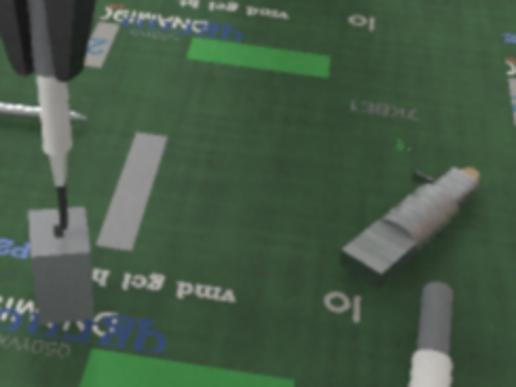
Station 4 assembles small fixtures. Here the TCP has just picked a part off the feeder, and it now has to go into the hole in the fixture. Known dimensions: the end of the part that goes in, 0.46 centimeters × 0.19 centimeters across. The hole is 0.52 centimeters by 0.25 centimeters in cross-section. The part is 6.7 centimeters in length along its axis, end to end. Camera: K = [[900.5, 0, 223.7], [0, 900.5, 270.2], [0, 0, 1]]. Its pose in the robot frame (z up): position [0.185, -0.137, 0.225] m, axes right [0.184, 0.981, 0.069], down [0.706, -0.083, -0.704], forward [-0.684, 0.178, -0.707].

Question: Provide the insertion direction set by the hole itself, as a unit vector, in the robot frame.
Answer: [0.00, 0.00, -1.00]
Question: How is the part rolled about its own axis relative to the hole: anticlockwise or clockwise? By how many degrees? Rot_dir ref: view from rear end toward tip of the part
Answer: Unclear from this view: probably between 25° clockwise and 17° anticlockwise. A closer look or another angle would help.
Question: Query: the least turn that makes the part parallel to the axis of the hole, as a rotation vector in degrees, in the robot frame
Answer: [0, 14, 0]
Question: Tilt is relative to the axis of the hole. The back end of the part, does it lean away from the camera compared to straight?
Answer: Yes
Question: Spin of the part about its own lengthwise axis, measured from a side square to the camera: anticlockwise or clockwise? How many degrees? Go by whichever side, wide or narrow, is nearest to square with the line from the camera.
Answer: Can't tell exactly from this view: somewhere between 20° clockwise and 21° anticlockwise. I'd look again from closer, or from another side.
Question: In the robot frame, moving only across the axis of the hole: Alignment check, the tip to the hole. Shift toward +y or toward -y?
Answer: -y
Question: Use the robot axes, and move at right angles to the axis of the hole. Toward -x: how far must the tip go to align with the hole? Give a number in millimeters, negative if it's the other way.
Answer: 0.8
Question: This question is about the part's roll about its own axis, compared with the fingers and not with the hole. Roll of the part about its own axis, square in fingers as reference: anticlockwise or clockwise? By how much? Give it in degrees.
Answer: Unclear from this view: probably between 15° anticlockwise and 57° anticlockwise. I'd look again from closer, or from another side.
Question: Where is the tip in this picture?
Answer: (64, 225)
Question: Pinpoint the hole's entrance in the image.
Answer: (58, 231)
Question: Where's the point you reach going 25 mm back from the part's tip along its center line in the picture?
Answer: (57, 136)
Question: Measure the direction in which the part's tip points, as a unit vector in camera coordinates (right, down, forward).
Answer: [-0.02, 0.85, 0.53]
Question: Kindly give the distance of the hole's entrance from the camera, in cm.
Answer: 23.9 cm
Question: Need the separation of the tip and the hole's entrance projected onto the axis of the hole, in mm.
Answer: 2.4
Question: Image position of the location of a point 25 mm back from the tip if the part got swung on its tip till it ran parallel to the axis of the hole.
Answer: (58, 148)
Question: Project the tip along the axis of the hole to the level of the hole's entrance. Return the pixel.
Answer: (65, 232)
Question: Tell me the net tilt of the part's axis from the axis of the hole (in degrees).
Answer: 14
